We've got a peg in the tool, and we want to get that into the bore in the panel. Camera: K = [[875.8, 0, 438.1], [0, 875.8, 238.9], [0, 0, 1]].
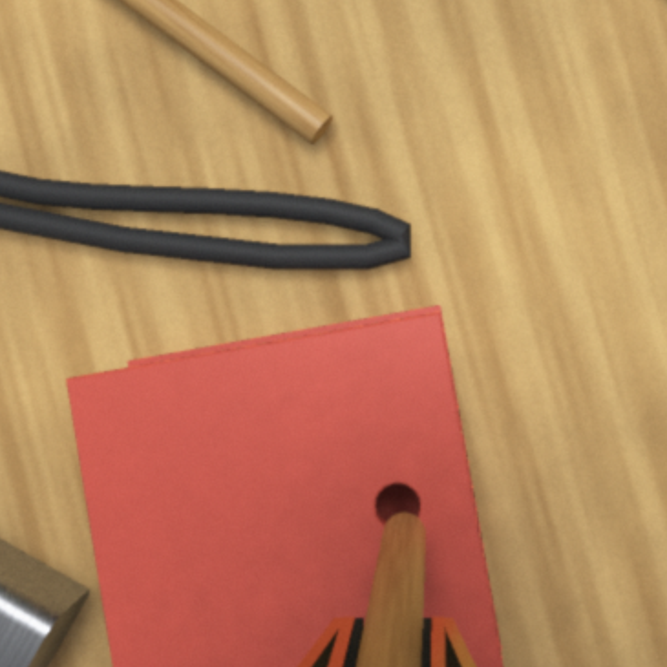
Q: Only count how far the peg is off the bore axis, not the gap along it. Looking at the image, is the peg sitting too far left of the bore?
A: No
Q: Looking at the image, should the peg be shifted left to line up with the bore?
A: Yes
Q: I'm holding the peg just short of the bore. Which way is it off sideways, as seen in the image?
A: Right.
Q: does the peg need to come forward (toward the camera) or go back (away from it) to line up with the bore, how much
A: forward, 4 mm
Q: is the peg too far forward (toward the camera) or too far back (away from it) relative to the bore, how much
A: too far back, 4 mm
